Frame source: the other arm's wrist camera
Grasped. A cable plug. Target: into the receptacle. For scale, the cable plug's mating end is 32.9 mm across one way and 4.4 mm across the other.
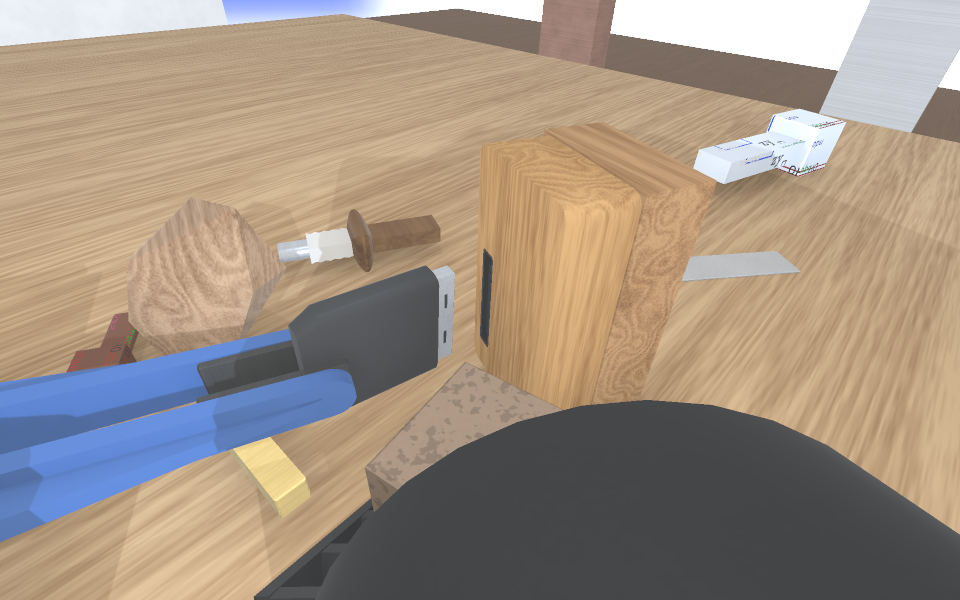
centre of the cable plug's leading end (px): [449, 312]
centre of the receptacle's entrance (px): [485, 300]
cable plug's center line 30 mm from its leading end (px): [358, 349]
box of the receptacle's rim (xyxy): [481, 251, 491, 344]
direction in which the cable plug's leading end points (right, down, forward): [0.81, -0.33, 0.48]
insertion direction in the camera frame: [0.91, -0.23, 0.34]
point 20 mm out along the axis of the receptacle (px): [424, 316]
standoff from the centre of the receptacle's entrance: 11.5 mm
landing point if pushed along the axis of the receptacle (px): [484, 303]
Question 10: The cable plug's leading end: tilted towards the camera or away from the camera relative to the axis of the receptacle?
away
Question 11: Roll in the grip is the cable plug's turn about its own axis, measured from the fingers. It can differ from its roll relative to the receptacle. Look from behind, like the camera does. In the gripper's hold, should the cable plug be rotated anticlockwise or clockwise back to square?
It should be rotated anticlockwise by 2.9 degrees.
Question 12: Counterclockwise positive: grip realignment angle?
+2.9°
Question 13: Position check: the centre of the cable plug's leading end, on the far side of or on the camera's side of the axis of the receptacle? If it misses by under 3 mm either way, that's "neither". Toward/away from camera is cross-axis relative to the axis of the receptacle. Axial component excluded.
neither
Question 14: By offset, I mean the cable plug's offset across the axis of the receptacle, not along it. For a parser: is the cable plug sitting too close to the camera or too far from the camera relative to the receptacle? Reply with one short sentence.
It is too far from the camera.
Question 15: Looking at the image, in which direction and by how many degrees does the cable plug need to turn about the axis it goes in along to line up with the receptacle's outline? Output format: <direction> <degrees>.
counterclockwise 2.9
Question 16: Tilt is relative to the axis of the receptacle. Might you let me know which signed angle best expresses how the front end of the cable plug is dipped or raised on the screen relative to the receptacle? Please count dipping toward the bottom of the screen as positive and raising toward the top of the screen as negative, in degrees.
-7.1°
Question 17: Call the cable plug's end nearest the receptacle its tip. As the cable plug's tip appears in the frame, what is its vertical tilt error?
Tip tilted up
